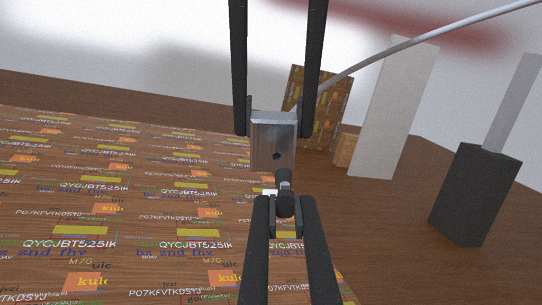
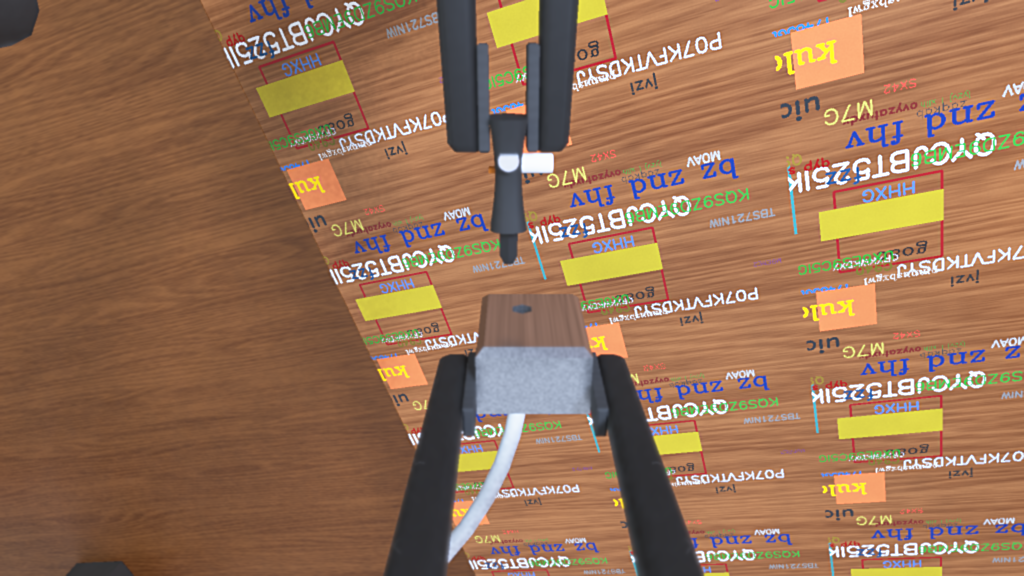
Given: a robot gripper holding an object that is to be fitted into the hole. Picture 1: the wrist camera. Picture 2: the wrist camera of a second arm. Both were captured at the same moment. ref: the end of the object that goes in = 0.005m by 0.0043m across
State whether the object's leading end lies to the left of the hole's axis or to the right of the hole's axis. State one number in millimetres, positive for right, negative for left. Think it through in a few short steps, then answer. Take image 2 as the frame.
Tip at (508, 262), hole at (522, 309)
Gap along the axis ≈ 11.4 mm
Pushed straight in, it lands at (508, 305)
Its miss has a component of 13.4 px left
Scale that way ≈ 4.09 px/mm
Offset = 13.4 / 4.09 = 3.3 mm
=> -3.3
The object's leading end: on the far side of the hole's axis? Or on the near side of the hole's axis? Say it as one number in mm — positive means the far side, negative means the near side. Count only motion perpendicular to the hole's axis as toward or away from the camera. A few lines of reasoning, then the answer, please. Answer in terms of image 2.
Image 2: tip at (508, 262), hole at (522, 309)
Image 1: tip at (283, 169), hole at (276, 156)
Let g be the gap along the axis, d the offset away from image 2's camera, and s the offset to the right in image 2
s ≈ -3.3 mm
In image 2 it looks 11.0 mm out along the axis: 0.9 g + 0.43 d + 0.01 s = 11.0
In image 1 it looks 6.7 mm out along the axis: 0.44 g + 0.9 d - 0.05 s = 6.7
Solving: g = 11.5 mm, d = 1.7 mm
=> 1.7
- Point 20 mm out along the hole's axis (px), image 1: (277, 174)
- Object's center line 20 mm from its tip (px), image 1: (284, 189)
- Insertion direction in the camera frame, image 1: [0.01, -0.42, 0.91]
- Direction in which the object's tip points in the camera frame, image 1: [0.01, -0.42, 0.91]
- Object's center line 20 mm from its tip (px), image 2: (508, 180)
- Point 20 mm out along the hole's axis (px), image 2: (522, 230)
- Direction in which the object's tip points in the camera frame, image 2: [0.00, 0.92, 0.39]
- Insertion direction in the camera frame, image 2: [0.00, 0.92, 0.39]
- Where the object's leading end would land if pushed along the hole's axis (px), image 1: (282, 159)
